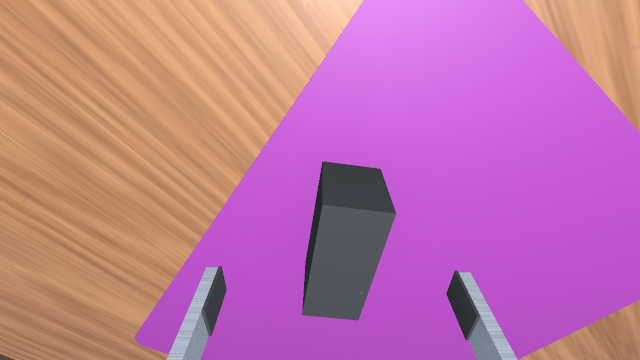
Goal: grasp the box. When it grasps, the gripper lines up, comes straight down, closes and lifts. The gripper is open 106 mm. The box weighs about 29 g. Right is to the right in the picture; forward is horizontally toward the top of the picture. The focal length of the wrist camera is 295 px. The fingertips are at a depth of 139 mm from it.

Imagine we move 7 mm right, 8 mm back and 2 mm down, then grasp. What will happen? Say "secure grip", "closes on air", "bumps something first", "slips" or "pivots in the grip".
closes on air
